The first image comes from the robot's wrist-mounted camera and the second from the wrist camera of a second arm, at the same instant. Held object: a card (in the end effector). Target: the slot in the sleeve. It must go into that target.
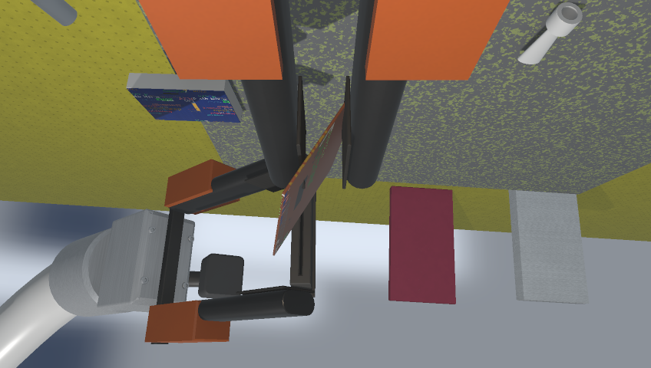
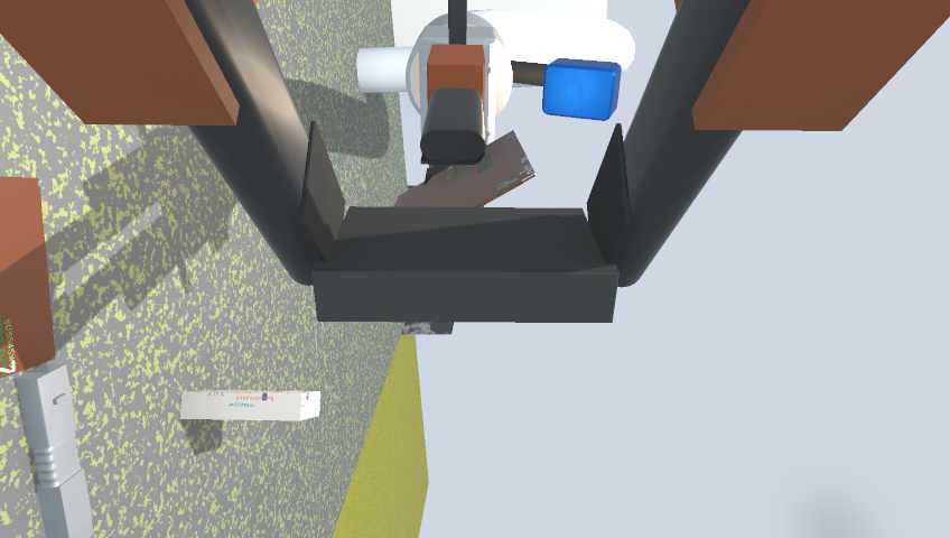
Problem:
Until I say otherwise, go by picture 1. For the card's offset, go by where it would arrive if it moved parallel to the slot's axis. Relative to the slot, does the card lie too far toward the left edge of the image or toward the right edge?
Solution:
It lies too far toward the right edge.
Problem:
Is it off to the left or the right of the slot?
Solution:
right
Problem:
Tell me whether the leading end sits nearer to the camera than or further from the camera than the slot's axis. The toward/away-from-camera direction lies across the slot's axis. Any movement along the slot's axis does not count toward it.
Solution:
Further
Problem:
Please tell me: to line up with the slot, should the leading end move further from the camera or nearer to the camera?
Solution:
Nearer
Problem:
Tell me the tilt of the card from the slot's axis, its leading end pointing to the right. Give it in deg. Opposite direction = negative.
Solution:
-8
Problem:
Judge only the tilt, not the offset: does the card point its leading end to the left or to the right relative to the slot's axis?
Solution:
Left
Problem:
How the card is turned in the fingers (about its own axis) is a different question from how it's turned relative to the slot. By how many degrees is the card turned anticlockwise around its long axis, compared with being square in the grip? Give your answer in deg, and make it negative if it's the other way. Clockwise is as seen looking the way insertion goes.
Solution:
-30
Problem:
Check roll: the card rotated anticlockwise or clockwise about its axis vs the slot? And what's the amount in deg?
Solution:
30° clockwise
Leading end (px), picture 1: (303, 210)
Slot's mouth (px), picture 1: (301, 219)
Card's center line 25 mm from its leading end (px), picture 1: (308, 192)
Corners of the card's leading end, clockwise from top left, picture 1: (328, 170), (329, 171), (275, 253), (274, 252)
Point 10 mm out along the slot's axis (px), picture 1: (300, 213)
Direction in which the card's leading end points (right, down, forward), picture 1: [-0.14, 0.36, 0.92]
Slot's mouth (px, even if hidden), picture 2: (466, 223)
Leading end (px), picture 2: (450, 222)
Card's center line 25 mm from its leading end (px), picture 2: (452, 200)
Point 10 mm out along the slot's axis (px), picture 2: (466, 209)
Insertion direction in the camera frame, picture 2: [0.01, 0.47, -0.88]
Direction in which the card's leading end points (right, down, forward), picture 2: [0.01, 0.34, -0.94]
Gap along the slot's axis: 2.1 mm
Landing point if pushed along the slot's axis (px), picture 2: (449, 225)
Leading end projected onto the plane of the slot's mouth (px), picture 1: (303, 211)
